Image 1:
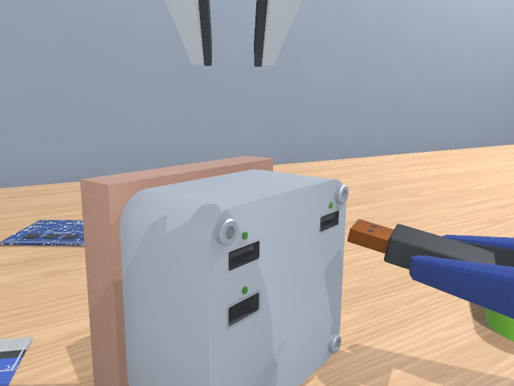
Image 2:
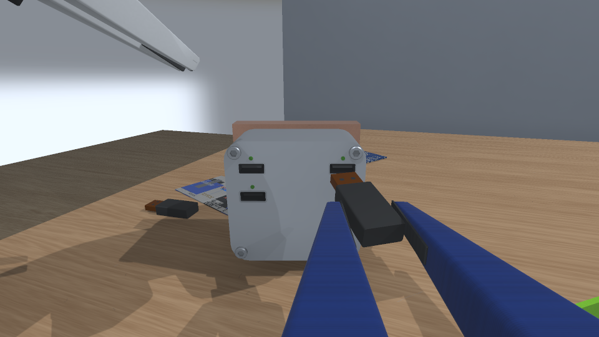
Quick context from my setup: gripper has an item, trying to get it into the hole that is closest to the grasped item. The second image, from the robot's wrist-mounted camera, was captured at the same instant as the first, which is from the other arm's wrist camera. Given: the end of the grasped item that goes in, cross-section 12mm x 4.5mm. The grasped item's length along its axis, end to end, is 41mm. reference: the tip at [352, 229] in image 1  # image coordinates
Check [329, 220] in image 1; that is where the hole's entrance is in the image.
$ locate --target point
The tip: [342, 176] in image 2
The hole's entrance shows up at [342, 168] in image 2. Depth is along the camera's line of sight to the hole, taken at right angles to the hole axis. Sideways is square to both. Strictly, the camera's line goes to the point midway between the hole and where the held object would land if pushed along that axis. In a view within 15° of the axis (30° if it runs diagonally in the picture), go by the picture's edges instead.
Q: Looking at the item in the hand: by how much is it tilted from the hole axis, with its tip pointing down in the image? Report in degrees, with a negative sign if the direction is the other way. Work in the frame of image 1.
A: -7
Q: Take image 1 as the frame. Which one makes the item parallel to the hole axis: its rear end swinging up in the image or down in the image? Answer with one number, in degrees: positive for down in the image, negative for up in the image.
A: -7
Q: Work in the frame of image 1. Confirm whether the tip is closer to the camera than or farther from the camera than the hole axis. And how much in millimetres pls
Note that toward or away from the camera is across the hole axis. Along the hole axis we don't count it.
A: closer, 0.7 mm
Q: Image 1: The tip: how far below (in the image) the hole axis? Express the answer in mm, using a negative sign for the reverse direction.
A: 1.4
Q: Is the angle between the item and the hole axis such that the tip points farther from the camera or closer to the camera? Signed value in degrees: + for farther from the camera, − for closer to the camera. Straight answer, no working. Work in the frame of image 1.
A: -16
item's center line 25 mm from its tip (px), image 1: [433, 255]
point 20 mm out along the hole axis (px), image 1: [387, 231]
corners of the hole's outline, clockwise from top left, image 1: [320, 217], [339, 210], [338, 224], [319, 232]
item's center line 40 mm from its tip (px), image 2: [383, 234]
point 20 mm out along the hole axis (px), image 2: [348, 182]
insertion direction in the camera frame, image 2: [0.00, -0.30, 0.96]
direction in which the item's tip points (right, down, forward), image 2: [-0.23, -0.46, 0.85]
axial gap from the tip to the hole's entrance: 8.9 mm
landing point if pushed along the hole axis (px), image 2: [340, 170]
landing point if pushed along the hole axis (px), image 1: [328, 224]
